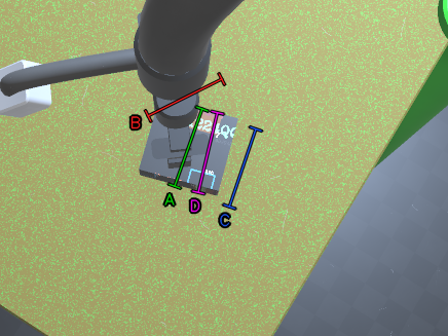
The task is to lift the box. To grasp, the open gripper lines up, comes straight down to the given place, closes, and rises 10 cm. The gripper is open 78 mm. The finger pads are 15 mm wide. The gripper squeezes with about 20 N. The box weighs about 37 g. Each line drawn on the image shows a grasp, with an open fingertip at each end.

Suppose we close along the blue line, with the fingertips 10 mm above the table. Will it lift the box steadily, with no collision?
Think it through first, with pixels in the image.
Open fingertips: (229, 206) and (255, 129)
Way in: clear.
Between the pads: nothing. They close 6 mm to the side of it.
Answer: No.
